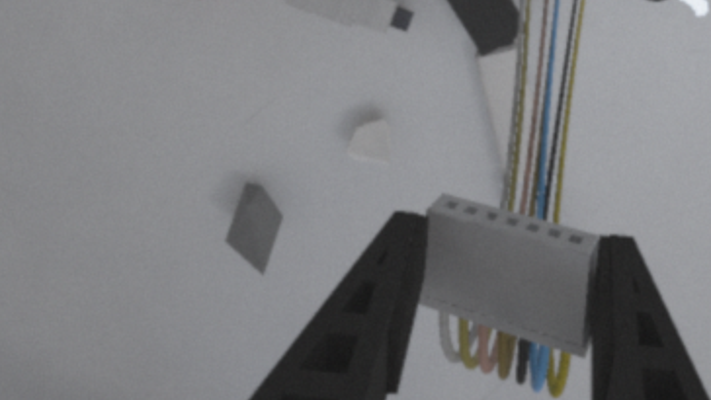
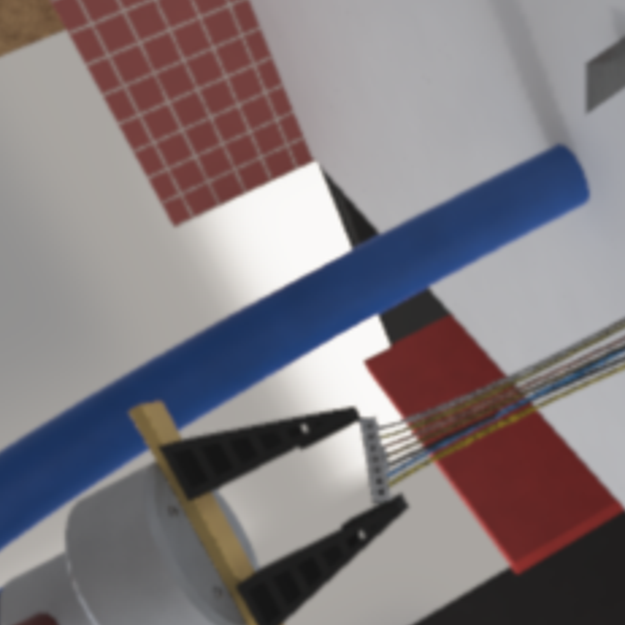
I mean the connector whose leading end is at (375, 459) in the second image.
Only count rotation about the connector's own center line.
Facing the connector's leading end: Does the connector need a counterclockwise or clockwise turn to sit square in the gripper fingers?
Counterclockwise
